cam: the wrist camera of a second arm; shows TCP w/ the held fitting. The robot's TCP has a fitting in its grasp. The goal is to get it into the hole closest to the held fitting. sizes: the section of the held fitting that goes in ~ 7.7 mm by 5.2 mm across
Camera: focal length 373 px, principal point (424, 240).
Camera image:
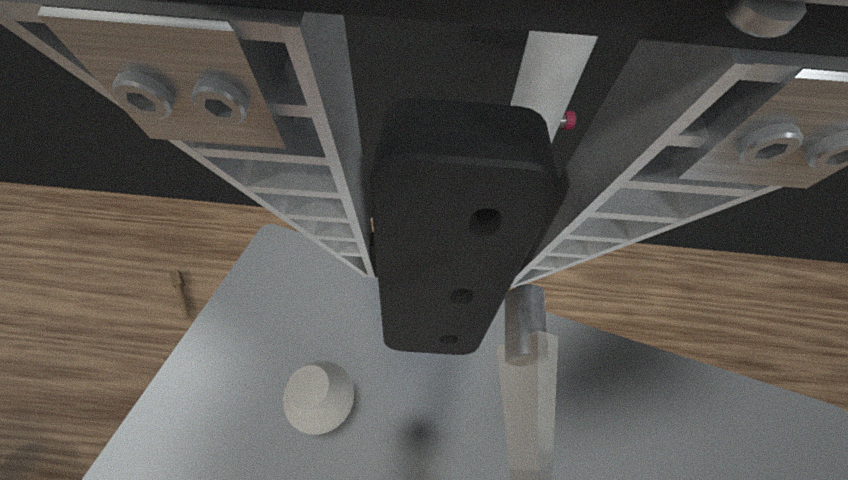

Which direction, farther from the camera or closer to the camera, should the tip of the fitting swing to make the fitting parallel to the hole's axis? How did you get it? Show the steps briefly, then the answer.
If it were straight, the fitting would be seen about 63° from end-on
It's seen about 64° from end-on
Its rear end leans 64 - 63 = 1° farther from the camera, so its tip points closer to the camera
Answer: farther
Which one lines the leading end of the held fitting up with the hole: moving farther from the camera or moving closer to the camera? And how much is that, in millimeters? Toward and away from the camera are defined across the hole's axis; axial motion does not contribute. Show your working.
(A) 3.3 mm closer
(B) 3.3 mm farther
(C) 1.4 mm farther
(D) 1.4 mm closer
Tip at (524, 292), hole at (485, 222)
Gap along the axis ≈ 15.2 mm
Pushed straight in, it lands at (515, 223)
Its miss has a component of 4.2 px farther from the camera
Scale that way ≈ 3.08 px/mm
Offset = 4.2 / 3.08 = 1.4 mm
Answer: D
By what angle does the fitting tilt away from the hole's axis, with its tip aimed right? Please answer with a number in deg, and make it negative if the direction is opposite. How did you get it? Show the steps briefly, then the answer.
Tip at (524, 292)
20 mm back along its center line: (528, 418)
If it were straight, that would be at (538, 417)
The difference has a component of 10.5 px left
At about 7.16 px/mm, that's 10.5 / 7.16 = 1.5 mm
Its rear end leans asin(1.5 / 20) = 4° that way, so its tip points right
Answer: 4
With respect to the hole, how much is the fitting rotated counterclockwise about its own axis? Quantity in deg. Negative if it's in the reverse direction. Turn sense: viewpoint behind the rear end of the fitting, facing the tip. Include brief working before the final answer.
Across its tip, its midline runs from (511, 288) to (536, 296)
Matched to the hole, that would run from (509, 290) to (538, 294)
So it's rolled about 22° clockwise
Answer: -22
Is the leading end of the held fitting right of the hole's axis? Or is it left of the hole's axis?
right
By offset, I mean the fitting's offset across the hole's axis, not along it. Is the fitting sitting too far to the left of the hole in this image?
No
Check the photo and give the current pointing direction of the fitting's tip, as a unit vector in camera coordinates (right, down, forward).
[0.11, -0.84, 0.54]
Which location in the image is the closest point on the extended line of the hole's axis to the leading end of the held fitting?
(489, 291)
